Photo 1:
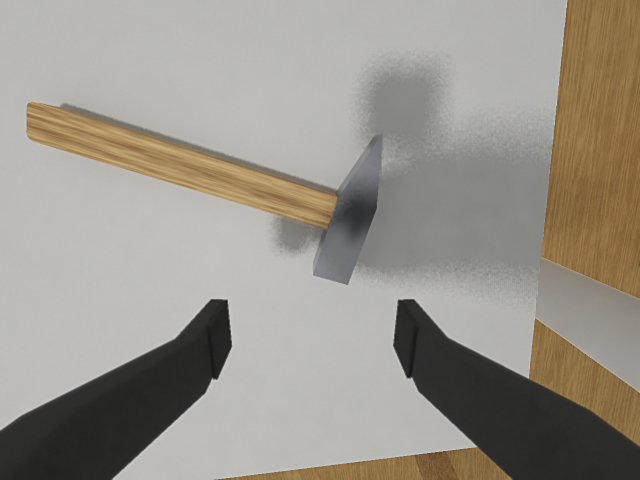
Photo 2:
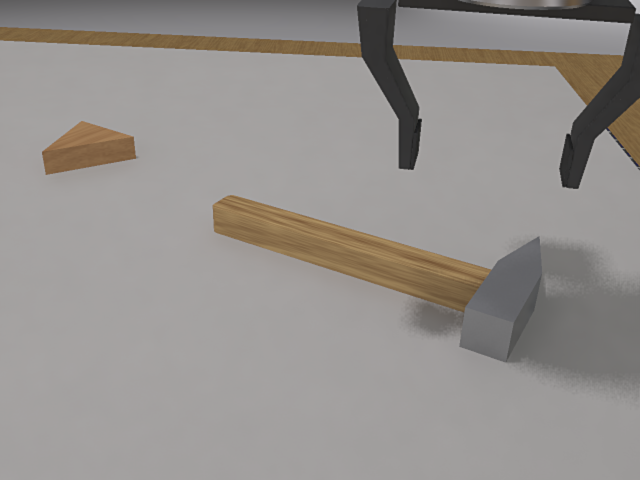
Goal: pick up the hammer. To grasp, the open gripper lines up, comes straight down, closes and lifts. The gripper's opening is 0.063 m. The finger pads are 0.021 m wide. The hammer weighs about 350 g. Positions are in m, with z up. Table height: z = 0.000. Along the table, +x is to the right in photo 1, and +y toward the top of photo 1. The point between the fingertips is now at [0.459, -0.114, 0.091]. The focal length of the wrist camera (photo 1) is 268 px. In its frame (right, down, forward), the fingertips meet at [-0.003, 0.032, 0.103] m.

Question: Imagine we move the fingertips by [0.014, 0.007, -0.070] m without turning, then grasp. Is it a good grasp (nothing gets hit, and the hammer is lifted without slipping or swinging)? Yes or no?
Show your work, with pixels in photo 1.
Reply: Open fingertips: [285, 247] and [386, 247]
Their height above the table: 0.020 m
Way in: clear.
The fingers overlap it by 0.003 m from their tips.
Width at the pads: 0.030 m
Once gripped, the pads press on it head-on.
Weight: about 350 g
Center of mass: [330, 216], 0.019 m horizontally from the middle of where it's gripped
The pads can hold that.
Answer: Yes

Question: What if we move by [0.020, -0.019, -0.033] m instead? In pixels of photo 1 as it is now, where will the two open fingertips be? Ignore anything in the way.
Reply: [290, 317] and [410, 317]

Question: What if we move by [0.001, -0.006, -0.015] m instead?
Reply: [243, 316] and [385, 316]
